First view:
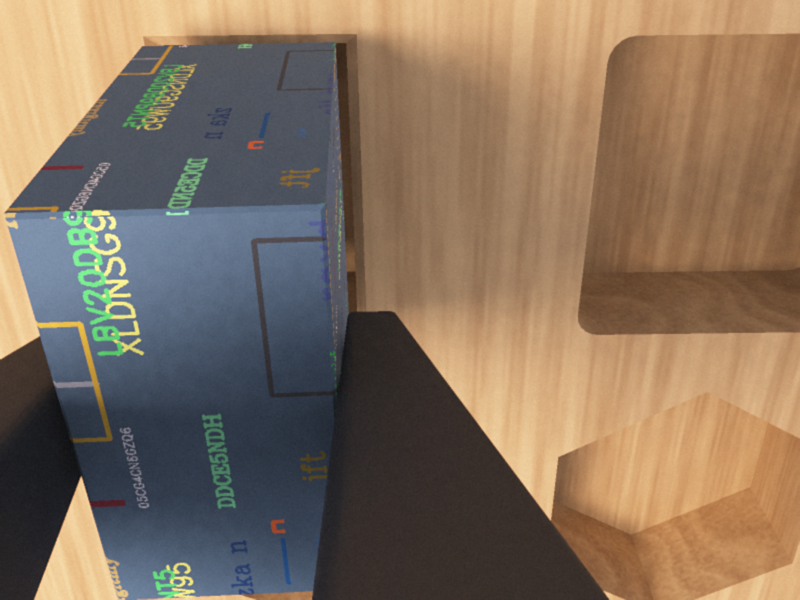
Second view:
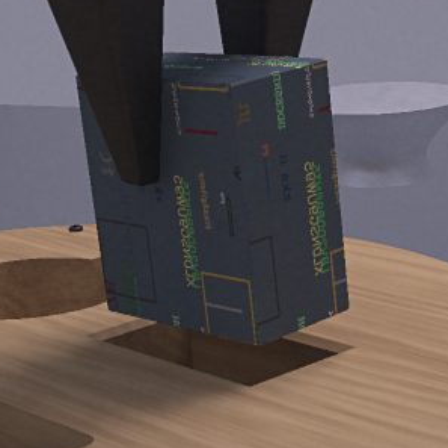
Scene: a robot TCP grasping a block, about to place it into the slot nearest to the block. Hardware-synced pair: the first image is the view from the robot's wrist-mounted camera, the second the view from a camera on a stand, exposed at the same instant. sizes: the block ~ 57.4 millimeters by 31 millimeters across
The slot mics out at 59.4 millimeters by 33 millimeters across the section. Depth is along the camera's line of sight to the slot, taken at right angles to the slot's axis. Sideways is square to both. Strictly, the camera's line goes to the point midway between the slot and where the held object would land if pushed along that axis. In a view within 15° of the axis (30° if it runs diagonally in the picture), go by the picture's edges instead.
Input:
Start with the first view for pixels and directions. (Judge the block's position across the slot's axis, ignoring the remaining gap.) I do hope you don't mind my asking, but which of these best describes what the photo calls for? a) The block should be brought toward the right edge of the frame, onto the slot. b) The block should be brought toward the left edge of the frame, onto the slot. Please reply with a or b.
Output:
a
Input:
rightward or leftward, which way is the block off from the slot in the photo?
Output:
leftward
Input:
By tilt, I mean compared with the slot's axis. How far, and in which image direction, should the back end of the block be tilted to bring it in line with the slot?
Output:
3° to the left
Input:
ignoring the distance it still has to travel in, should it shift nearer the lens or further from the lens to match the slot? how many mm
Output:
further from the lens, 3.4 mm
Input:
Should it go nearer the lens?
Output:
No
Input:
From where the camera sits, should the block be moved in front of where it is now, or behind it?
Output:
behind
